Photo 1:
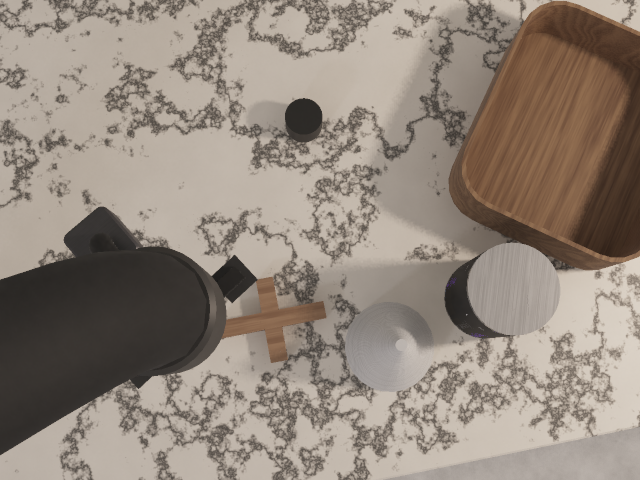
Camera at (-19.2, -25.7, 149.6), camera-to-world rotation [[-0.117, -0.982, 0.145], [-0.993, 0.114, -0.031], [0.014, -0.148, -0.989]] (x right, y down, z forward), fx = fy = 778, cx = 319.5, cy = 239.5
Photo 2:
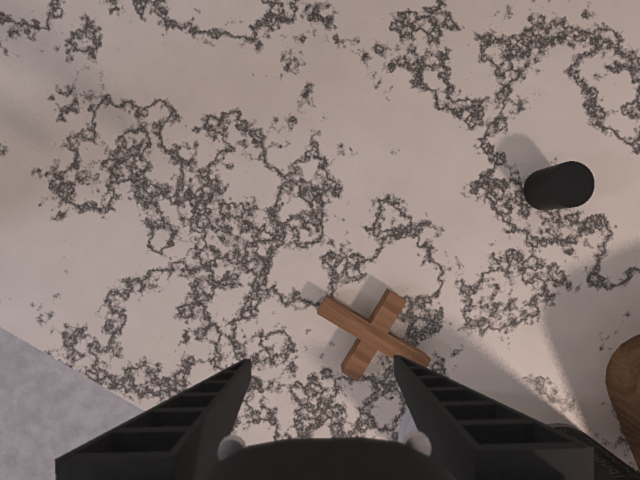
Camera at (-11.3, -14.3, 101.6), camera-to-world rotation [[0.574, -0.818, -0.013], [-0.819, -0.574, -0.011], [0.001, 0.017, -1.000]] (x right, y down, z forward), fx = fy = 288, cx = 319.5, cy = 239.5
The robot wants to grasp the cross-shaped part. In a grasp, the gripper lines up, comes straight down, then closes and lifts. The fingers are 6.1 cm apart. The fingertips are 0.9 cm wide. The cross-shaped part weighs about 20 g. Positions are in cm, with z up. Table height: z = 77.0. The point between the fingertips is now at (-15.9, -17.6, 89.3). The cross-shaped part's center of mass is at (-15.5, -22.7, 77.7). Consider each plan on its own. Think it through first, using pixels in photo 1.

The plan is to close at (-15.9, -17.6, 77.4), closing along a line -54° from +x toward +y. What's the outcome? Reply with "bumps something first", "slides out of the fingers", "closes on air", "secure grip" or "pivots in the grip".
Open fingertips: (193, 352) and (242, 307)
Their height above the table: 0.4 cm
Way in: clear.
The fingers overlap it by 0.9 cm from their tips.
They meet a corner or a slope.
That's too steep for friction to hold.
Answer: slides out of the fingers

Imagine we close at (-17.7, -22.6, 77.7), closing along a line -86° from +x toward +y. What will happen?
Open fingertips: (241, 349) and (306, 337)
Their height above the table: 0.7 cm
Way in: clear.
The fingers overlap it by 0.7 cm from their tips.
Width at the pads: 1.5 cm
Once gripped, the pads press on it head-on.
Weight: about 20 g
Center of mass: (272, 319), 2.1 cm horizontally from the middle of where it's gripped
The pads can hold that.
Answer: It's held firmly, and lifts cleanly.

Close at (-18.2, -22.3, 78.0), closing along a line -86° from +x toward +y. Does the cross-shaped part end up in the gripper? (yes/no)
Open fingertips: (238, 355) and (304, 343)
Their height above the table: 1.0 cm
Way in: clear.
The fingers overlap it by 0.3 cm from their tips.
Width at the pads: 1.5 cm
Once gripped, the pads press on it head-on.
Weight: about 20 g
Center of mass: (272, 319), 2.7 cm horizontally from the middle of where it's gripped
The pads can hold that.
Answer: yes

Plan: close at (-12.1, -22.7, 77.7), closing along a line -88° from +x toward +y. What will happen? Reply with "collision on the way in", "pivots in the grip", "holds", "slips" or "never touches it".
Open fingertips: (235, 287) and (300, 278)
Their height above the table: 0.7 cm
Way in: clear.
The fingers overlap it by 0.6 cm from their tips.
Width at the pads: 1.5 cm
Once gripped, the pads press on it head-on.
Weight: about 20 g
Center of mass: (272, 319), 3.4 cm horizontally from the middle of where it's gripped
The pads can hold that.
Answer: holds

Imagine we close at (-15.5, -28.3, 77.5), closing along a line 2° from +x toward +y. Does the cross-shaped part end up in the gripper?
Open fingertips: (328, 280) and (338, 345)
Their height above the table: 0.5 cm
Way in: clear.
Between the pads: nothing. They close 0.3 cm to the side of it.
Answer: No
